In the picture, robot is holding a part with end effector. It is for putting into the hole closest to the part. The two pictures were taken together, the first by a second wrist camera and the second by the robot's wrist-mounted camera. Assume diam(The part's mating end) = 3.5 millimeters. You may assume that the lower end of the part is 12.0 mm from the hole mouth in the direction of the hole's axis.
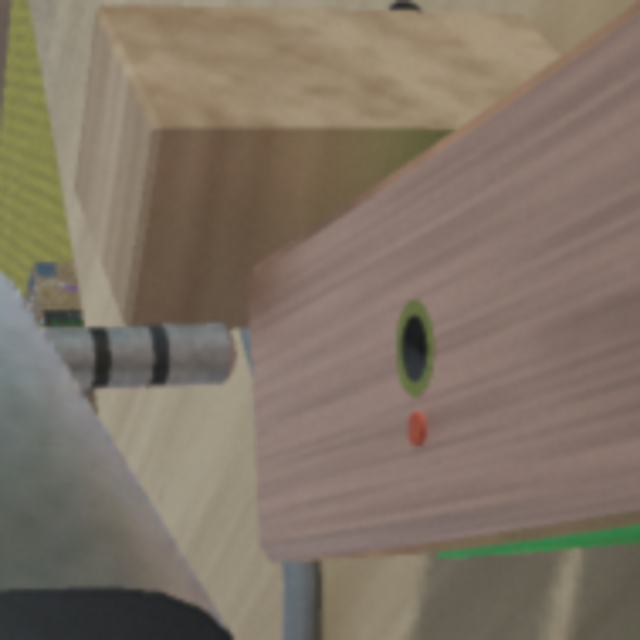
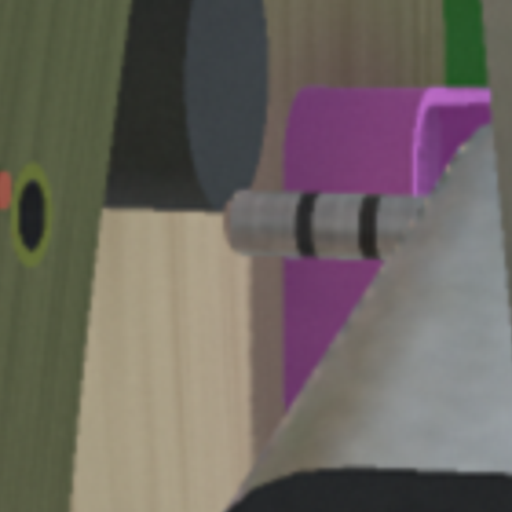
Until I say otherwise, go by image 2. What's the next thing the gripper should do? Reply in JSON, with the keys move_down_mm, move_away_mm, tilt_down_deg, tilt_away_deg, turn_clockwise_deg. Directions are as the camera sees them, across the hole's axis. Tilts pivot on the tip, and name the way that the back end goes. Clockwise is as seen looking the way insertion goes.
{"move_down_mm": 0.0, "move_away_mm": 0.0, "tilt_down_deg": 0, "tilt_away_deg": 1, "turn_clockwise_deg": 0}
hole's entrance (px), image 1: (414, 348)
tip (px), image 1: (229, 353)
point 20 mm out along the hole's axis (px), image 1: (97, 356)
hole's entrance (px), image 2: (31, 215)
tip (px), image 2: (230, 222)
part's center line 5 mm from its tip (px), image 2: (318, 225)
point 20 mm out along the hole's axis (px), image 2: (372, 227)
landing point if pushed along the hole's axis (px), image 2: (31, 214)
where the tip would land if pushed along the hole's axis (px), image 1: (414, 348)
